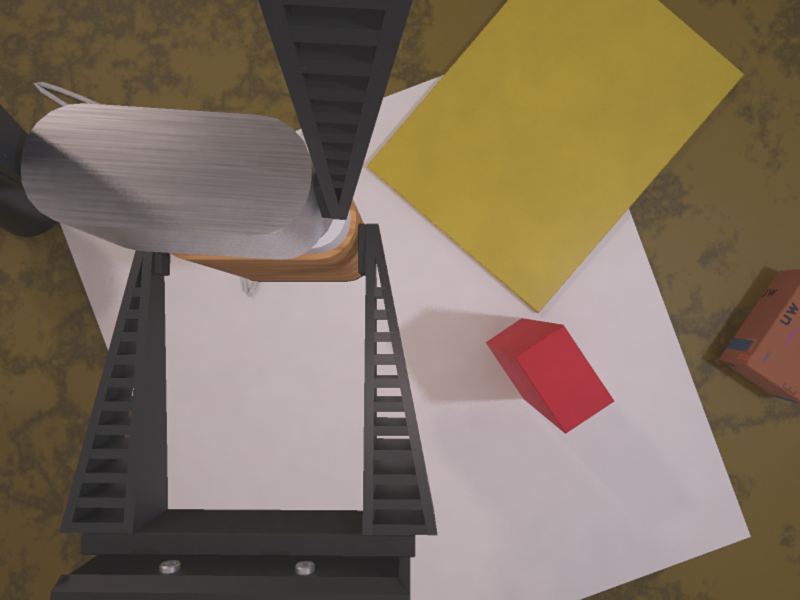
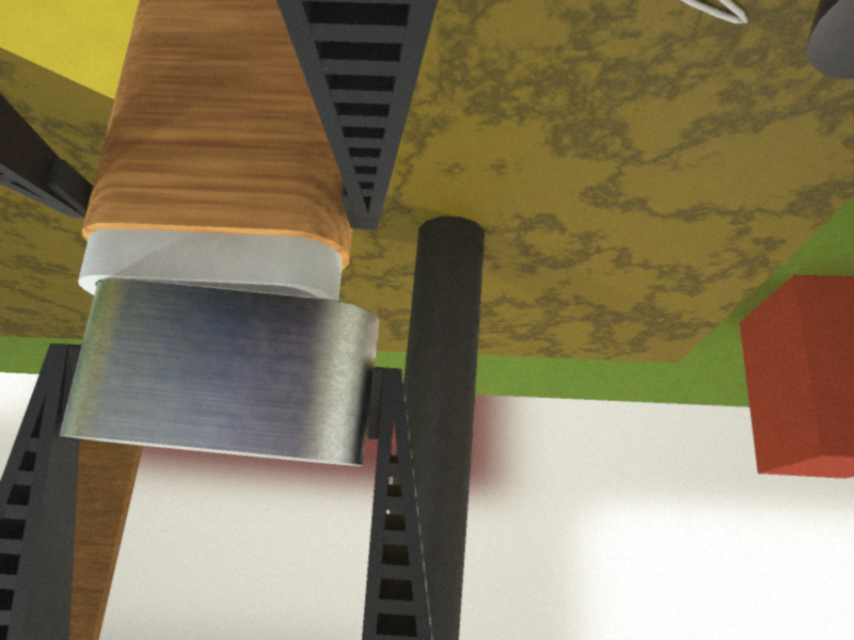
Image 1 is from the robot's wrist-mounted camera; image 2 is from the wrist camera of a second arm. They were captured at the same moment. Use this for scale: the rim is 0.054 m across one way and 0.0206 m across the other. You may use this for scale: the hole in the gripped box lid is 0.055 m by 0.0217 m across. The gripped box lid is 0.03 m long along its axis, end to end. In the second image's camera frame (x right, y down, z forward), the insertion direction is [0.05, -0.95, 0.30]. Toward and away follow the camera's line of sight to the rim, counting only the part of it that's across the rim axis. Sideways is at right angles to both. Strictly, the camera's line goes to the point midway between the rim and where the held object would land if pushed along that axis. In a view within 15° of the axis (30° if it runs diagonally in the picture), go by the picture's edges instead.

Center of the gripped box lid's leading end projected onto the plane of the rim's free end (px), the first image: x=215, y=208
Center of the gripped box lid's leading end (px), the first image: x=213, y=207
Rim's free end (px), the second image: x=211, y=296
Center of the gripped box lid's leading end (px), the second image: x=242, y=306
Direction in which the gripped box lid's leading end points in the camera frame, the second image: [0.09, -0.96, 0.26]

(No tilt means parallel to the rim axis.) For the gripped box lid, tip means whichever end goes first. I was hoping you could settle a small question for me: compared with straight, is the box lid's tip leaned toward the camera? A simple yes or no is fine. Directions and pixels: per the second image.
Yes

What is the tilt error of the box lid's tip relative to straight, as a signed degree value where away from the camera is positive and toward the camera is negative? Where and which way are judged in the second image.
-2.9°
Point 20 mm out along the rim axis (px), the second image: x=195, y=389
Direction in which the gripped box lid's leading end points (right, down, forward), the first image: [-0.02, 0.08, 1.00]
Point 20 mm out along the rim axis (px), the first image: x=215, y=190
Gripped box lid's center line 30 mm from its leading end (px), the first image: x=167, y=169

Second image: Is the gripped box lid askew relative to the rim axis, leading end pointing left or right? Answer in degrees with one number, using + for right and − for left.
+1.4

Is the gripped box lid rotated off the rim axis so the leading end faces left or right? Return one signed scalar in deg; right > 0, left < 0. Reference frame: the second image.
+1.4
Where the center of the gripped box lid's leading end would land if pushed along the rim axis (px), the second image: x=243, y=298
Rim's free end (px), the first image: x=242, y=209
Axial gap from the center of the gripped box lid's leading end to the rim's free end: 0.0017 m
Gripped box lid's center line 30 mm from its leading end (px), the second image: x=216, y=449

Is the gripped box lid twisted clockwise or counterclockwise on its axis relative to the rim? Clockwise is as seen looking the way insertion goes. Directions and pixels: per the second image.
Clockwise

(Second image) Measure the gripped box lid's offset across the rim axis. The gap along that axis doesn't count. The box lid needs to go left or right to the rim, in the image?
Left

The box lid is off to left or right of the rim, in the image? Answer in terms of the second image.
Right

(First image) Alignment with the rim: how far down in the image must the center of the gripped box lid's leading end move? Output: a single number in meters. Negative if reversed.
+0.0002

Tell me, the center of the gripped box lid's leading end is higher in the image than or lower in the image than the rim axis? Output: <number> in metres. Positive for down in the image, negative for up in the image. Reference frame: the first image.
-0.0002
